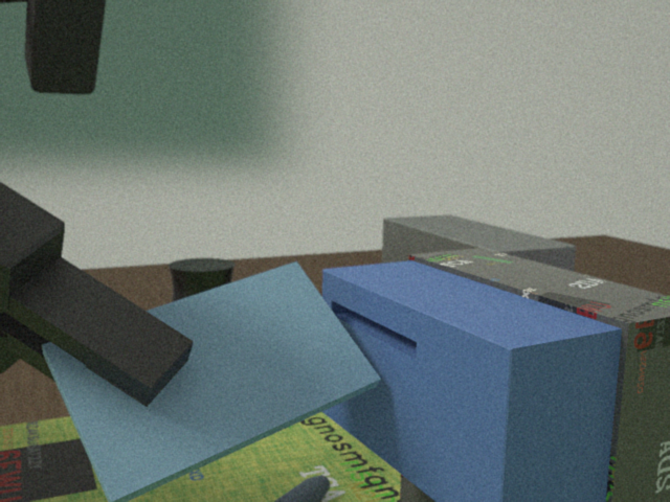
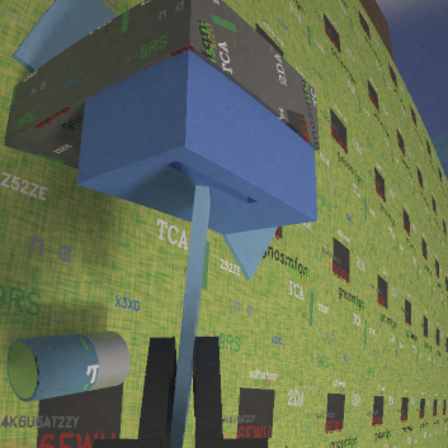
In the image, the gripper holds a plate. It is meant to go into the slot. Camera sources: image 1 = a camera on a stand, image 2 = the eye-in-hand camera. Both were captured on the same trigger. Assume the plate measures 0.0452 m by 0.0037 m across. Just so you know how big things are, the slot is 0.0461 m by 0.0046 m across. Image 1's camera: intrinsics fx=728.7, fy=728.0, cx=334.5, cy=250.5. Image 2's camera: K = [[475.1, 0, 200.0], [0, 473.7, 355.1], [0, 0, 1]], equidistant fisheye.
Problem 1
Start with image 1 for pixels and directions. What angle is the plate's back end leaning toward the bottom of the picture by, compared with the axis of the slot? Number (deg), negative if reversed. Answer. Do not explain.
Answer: 12

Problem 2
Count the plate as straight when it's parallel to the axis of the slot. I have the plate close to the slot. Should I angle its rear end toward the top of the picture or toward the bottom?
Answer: Top

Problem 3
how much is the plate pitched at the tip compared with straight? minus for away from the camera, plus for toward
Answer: -2°

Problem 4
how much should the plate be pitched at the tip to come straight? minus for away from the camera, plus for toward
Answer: +2°

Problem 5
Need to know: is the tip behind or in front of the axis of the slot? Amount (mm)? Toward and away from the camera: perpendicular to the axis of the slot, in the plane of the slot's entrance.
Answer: Behind, 7 mm

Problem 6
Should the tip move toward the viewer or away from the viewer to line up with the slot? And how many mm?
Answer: Toward, 7 mm

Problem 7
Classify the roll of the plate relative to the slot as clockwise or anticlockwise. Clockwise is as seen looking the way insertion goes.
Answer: Clockwise

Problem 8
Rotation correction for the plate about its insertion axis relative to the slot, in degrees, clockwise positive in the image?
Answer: -37
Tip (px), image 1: [335, 320]
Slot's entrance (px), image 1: [369, 326]
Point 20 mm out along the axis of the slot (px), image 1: [306, 336]
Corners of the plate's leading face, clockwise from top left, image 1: [297, 261], [381, 378], [377, 386], [294, 269]
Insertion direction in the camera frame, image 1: [0.88, -0.07, 0.47]
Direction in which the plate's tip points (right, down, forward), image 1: [0.82, -0.27, 0.51]
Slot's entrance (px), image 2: [216, 184]
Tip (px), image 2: [204, 197]
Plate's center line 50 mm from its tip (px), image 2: [187, 351]
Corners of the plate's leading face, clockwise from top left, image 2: [195, 185], [209, 186], [210, 206], [199, 205]
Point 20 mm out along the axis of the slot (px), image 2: [215, 241]
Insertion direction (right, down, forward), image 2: [0.02, -1.00, 0.00]
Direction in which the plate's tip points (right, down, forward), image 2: [0.10, -0.98, -0.19]
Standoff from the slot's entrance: 7 mm
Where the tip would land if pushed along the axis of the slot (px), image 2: [204, 177]
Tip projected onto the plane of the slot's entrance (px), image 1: [356, 318]
